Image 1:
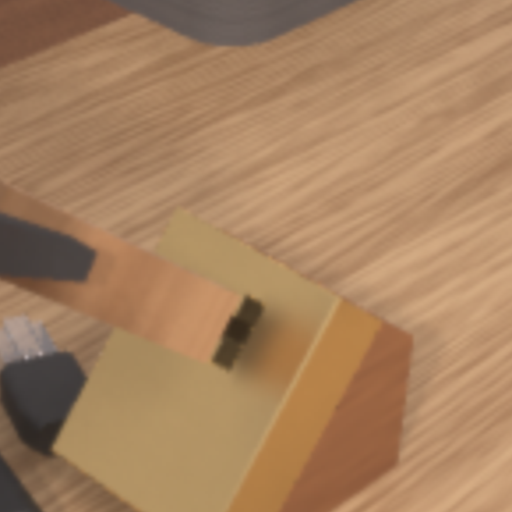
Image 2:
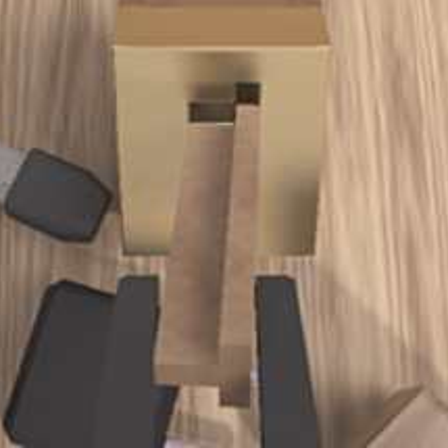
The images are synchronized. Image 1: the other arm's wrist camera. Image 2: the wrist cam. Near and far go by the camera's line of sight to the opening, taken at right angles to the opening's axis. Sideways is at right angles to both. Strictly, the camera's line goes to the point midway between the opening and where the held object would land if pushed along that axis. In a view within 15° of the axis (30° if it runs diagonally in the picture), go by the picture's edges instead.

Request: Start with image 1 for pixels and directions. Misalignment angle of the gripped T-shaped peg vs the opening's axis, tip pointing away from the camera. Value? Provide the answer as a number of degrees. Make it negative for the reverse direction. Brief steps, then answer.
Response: If it were straight, the gripped T-shaped peg would be seen about 35° from end-on
It's seen about 39° from end-on
Its back end leans 39 - 35 = 4° farther from the camera, so its tip points closer to the camera
=> -4

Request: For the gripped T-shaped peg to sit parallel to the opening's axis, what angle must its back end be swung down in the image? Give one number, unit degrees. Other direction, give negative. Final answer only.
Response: 0
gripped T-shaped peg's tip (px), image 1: [198, 314]
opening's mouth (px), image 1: [219, 322]
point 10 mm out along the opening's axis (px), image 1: [189, 310]
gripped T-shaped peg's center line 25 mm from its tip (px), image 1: [111, 276]
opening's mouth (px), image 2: [223, 113]
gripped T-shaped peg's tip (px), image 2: [224, 134]
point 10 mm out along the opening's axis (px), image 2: [224, 142]
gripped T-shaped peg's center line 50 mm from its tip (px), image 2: [207, 321]
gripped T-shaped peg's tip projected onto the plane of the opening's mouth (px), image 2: [223, 113]
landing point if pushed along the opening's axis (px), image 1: [219, 323]
